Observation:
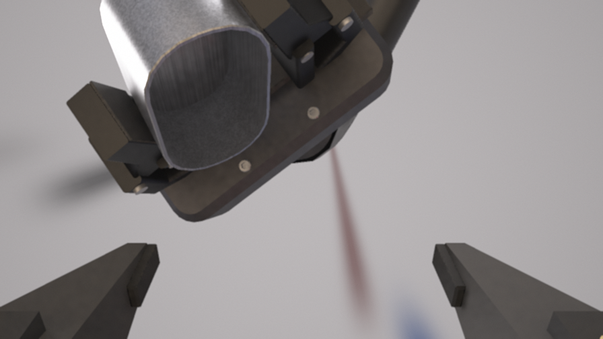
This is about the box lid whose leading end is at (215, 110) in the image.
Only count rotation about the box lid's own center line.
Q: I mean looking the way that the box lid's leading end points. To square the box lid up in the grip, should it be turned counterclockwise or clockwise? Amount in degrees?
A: Clockwise, 30 degrees
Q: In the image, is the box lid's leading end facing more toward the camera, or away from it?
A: Toward
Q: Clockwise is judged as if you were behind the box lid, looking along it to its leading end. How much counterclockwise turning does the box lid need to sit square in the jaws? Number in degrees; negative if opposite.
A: -30
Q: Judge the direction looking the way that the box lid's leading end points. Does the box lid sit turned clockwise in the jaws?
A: No
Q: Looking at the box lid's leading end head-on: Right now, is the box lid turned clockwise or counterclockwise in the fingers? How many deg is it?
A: Clockwise, 30 degrees
